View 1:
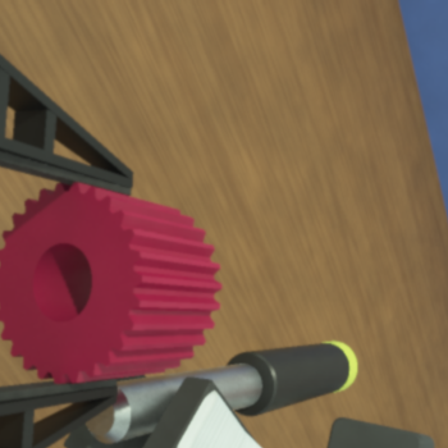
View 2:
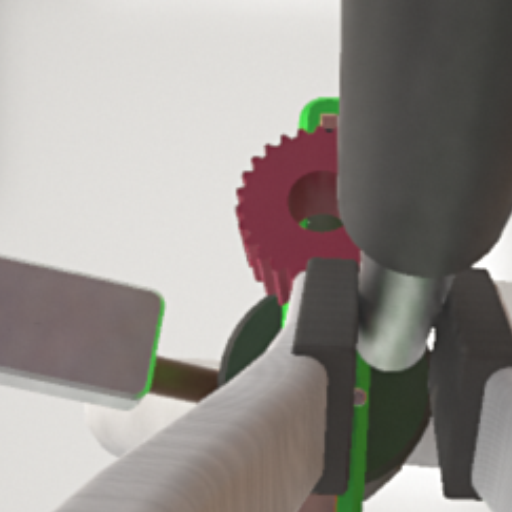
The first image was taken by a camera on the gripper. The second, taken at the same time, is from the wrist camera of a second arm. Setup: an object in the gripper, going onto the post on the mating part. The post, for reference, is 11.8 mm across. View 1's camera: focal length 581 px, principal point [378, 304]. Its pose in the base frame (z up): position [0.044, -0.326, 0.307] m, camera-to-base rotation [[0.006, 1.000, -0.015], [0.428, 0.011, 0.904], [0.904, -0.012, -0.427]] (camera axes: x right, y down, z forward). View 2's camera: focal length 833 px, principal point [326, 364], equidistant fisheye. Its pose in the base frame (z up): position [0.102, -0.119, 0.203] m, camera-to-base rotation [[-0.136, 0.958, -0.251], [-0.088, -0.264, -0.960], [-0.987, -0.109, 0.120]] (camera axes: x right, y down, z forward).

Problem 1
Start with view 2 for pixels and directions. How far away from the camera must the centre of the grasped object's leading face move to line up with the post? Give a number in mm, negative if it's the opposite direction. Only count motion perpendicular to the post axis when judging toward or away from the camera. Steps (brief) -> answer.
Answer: View 2: leading end at [322, 200], post at [390, 338]
View 1: leading end at [151, 289], post at [99, 415]
Let g be the gap along the axis, d the offset away from view 2's camera, and s the offset to the right in view 2
s ≈ -13.2 mm
In view 2 it looks -20.6 mm out along the axis: 0.29 g - 0.94 d - 0.16 s = -20.6
In view 1 it looks -11.6 mm out along the axis: 0.73 g - 0.18 d + 0.66 s = -11.6
Solving: g = 2.2 mm, d = 24.8 mm
=> -24.8
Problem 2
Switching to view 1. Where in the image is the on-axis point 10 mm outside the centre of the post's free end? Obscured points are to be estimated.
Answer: [53, 424]
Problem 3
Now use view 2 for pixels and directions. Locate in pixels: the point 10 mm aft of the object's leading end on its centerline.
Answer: [322, 223]
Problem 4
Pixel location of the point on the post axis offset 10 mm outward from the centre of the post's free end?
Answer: [386, 355]
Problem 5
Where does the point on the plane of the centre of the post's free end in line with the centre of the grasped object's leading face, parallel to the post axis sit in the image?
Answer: [321, 195]
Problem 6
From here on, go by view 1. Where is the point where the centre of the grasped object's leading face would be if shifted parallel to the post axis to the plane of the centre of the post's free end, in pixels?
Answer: [159, 289]
